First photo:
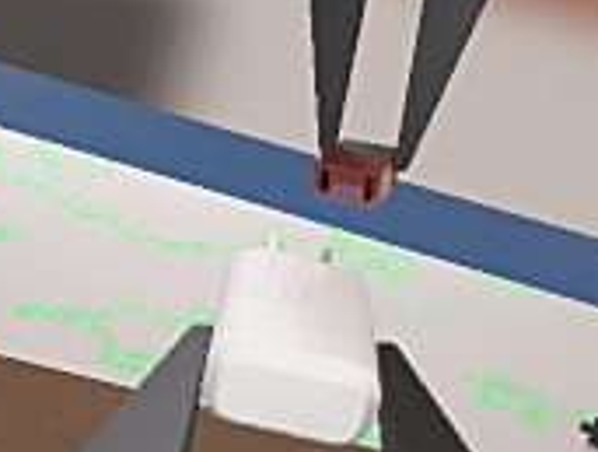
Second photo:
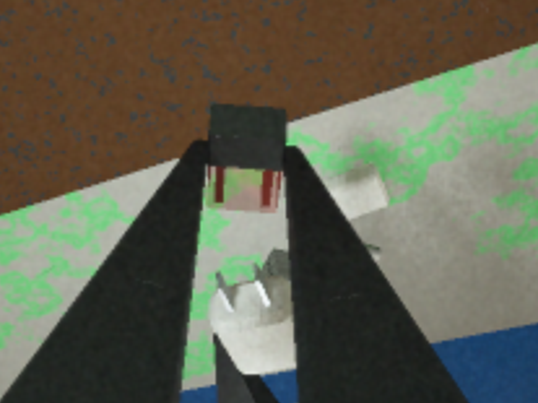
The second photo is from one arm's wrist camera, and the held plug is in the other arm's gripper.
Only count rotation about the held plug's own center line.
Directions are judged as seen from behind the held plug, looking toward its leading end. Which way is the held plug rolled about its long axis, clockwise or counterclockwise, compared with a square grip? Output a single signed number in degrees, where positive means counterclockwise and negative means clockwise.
-8
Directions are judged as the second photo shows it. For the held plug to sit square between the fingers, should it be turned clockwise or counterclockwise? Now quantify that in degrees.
Clockwise, 8°
